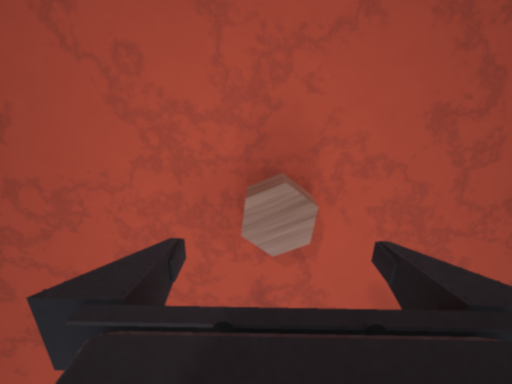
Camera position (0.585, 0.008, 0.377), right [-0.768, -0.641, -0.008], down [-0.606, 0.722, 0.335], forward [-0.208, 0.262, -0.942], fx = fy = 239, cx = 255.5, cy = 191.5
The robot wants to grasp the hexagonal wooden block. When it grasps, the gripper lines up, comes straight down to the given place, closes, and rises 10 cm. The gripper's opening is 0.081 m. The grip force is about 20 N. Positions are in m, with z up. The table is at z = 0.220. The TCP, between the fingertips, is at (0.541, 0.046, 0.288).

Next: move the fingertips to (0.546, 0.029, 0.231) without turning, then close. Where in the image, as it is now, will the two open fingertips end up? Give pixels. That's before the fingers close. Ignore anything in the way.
(219, 176) and (347, 178)

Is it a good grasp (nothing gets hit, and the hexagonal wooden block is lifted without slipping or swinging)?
No.

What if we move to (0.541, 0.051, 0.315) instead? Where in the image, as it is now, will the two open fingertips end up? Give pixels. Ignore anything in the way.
(153, 303) and (398, 307)

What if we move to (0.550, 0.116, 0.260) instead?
(121, 290) and (254, 292)

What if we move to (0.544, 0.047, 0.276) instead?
(186, 232) and (356, 235)
